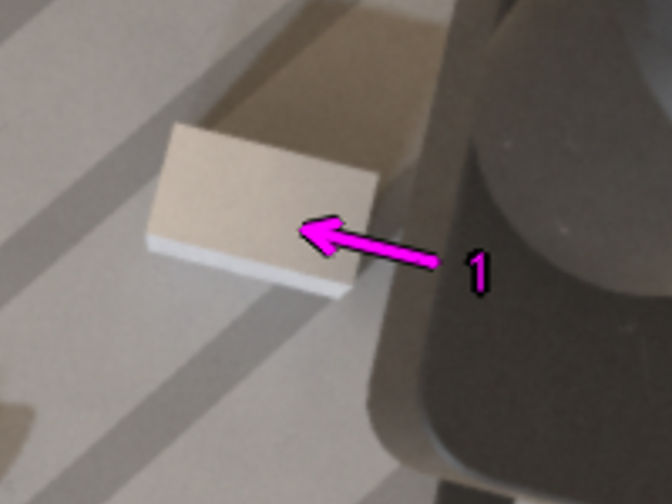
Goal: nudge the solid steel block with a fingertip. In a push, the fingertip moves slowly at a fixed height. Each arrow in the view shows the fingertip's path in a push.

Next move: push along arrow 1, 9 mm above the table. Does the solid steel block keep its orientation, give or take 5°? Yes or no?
Yes
